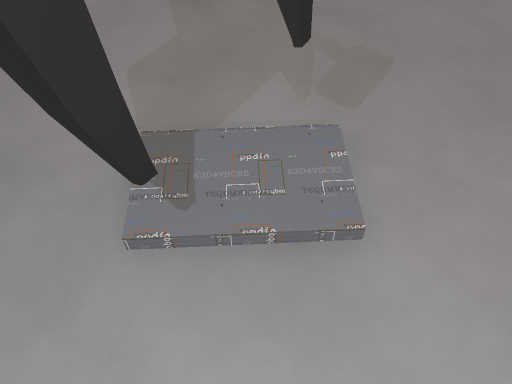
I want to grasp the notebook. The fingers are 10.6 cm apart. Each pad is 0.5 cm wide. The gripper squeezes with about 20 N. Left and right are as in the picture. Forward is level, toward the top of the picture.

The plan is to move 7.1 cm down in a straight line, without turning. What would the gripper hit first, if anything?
The notebook
